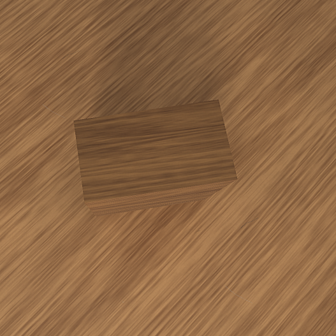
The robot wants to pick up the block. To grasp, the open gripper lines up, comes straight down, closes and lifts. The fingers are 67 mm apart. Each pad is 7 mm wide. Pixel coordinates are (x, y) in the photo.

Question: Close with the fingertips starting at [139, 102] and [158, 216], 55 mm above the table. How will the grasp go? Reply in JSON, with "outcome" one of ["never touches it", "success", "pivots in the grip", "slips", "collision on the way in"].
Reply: {"outcome": "success"}
